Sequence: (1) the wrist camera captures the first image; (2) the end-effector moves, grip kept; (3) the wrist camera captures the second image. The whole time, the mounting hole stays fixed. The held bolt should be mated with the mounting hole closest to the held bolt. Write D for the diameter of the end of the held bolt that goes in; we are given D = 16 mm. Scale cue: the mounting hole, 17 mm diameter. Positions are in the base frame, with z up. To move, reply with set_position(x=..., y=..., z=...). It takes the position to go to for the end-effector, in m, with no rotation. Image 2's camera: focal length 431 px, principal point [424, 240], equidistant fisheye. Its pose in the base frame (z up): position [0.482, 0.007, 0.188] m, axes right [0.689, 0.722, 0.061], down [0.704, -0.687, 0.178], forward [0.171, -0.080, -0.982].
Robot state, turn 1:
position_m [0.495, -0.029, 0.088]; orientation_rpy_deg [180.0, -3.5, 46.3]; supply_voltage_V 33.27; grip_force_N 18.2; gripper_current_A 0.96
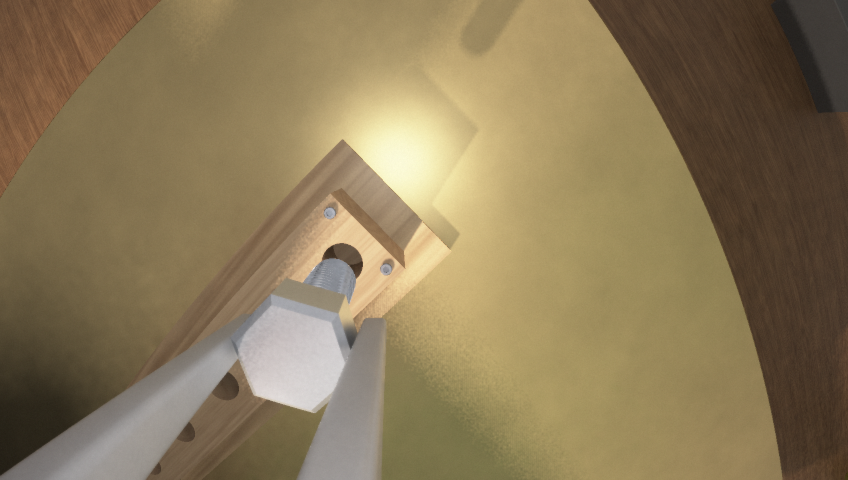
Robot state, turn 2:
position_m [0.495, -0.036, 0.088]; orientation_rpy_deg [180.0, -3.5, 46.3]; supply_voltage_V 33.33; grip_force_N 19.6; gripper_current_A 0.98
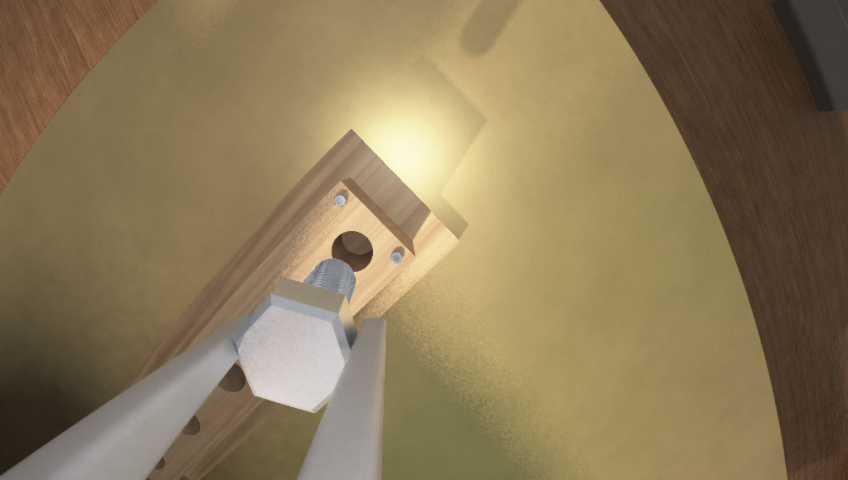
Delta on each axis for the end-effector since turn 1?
[0.000, -0.007, 0.000]
